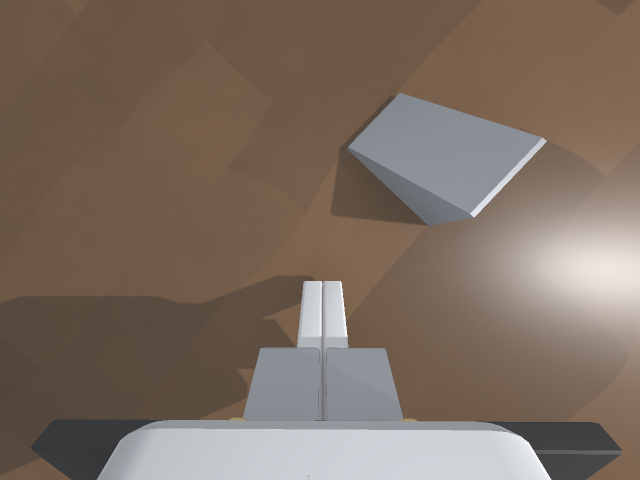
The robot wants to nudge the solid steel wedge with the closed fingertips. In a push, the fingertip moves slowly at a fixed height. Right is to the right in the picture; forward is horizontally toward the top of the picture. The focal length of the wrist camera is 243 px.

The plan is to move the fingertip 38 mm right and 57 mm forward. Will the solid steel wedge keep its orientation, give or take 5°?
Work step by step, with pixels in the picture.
The push goes from (322, 287) to (402, 168).
In the picture, it goes mostly up.
The center of mass is at (436, 163). Projected to the push's height, it's at (431, 166).
The push's line passes left of the center of mass.
Pushing up, left of the center of mass, turns it clockwise.
Answer: No
